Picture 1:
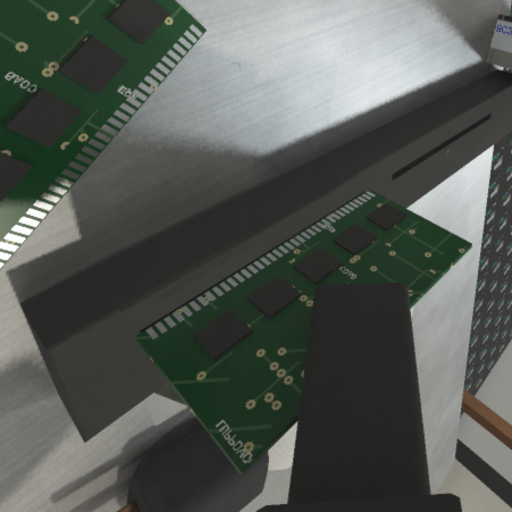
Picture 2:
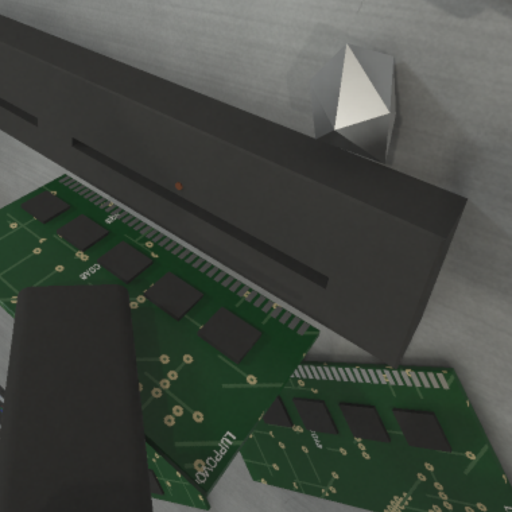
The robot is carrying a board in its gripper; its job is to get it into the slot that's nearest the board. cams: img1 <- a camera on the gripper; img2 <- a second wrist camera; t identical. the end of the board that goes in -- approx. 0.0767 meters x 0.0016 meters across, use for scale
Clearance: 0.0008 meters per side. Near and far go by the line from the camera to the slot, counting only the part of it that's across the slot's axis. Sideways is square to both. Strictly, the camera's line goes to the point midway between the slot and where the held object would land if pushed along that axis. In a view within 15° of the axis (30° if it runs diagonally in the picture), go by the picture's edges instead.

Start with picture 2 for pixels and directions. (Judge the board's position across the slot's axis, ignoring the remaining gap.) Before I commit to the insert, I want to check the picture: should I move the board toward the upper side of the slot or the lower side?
Move it toward the upper side in the picture.
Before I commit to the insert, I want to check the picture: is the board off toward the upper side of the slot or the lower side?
It's off toward the lower side in the picture.
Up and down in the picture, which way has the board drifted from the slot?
Down
